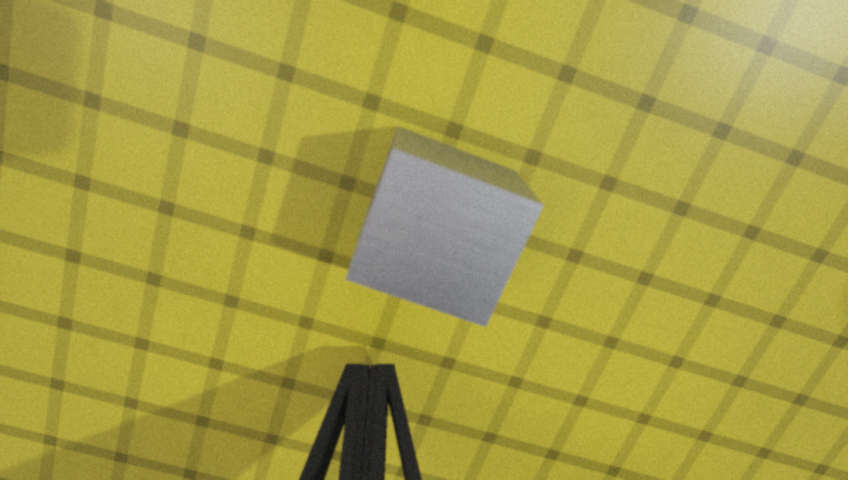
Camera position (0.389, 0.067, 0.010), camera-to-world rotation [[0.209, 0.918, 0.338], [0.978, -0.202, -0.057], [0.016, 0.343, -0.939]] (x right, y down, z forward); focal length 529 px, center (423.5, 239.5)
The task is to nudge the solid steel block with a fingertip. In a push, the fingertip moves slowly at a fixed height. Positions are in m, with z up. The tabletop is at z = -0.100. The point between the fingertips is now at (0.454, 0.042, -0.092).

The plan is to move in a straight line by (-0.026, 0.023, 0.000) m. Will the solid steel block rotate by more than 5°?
Yes.
